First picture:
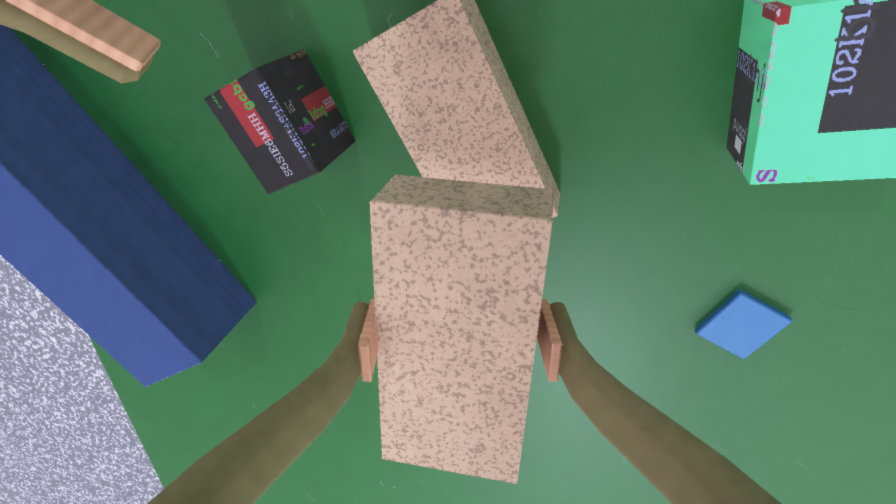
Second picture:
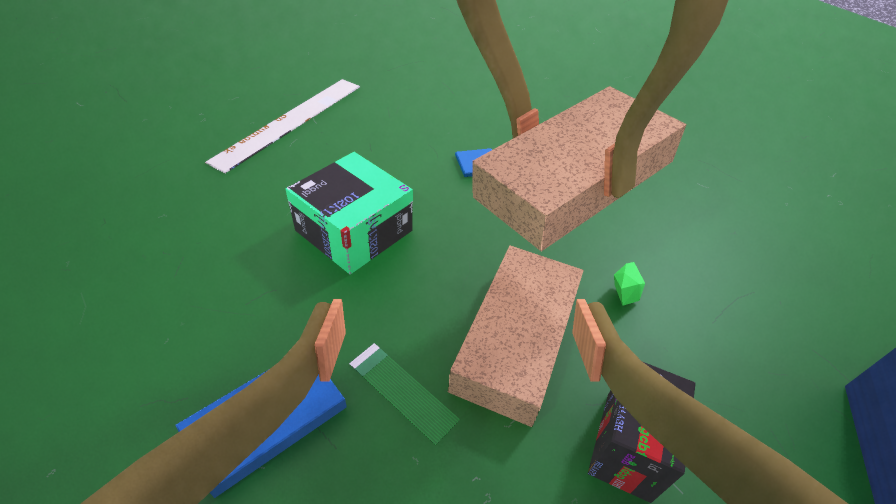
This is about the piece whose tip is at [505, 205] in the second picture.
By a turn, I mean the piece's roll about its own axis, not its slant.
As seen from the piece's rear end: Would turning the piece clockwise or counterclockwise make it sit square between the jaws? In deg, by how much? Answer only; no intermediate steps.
Clockwise, 11°
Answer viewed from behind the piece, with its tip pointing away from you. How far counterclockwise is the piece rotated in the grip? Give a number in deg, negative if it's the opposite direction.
11
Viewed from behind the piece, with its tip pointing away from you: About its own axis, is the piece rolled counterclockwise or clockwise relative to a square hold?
Counterclockwise
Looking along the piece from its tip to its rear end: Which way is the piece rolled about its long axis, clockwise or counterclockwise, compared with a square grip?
Clockwise
